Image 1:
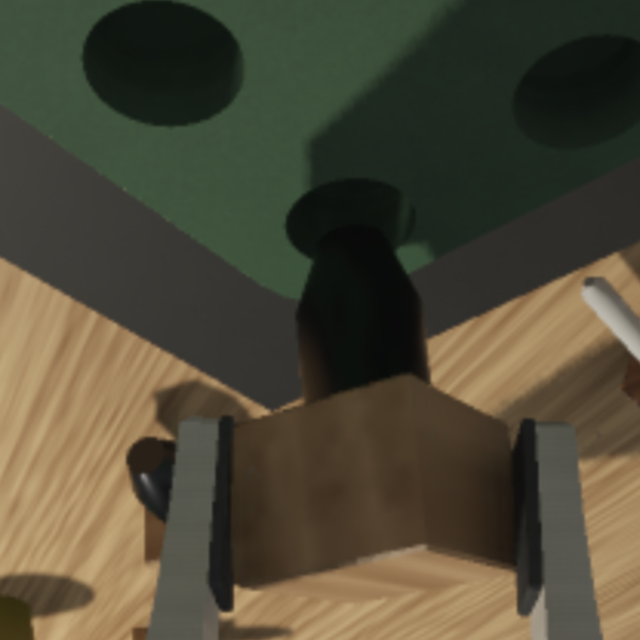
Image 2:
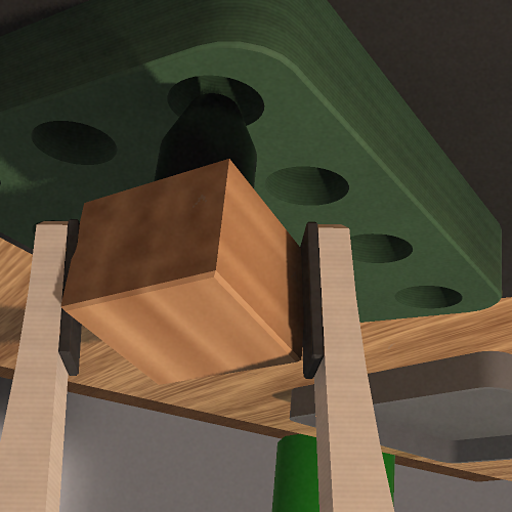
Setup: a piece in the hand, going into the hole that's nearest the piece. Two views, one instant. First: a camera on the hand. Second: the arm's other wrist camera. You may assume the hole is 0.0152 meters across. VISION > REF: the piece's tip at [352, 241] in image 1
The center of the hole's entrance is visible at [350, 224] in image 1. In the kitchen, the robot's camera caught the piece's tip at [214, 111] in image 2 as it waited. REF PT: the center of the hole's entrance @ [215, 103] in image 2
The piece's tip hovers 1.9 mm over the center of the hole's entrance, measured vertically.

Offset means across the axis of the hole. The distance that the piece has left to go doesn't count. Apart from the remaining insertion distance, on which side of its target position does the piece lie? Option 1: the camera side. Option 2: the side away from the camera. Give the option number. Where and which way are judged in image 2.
1

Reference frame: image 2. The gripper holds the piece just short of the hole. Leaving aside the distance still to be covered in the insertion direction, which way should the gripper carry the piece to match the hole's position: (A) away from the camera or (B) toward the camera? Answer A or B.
A

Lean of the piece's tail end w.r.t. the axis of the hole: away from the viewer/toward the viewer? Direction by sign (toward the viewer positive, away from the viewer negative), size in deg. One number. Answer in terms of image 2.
12

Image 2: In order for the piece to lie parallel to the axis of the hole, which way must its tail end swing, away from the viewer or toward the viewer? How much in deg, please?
12° away

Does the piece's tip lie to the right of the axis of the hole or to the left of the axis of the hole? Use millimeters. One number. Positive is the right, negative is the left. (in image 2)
-0.1
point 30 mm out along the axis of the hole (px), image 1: [374, 451]
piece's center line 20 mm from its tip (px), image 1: [368, 404]
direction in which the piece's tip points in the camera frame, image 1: [-0.09, -0.97, 0.23]
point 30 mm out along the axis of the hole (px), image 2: [193, 282]
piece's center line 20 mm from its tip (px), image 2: [199, 215]
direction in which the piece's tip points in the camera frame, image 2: [0.12, -0.85, 0.52]
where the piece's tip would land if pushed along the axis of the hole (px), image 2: [215, 101]
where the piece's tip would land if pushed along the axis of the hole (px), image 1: [351, 228]

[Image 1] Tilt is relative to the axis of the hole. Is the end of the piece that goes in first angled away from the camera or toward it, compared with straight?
toward
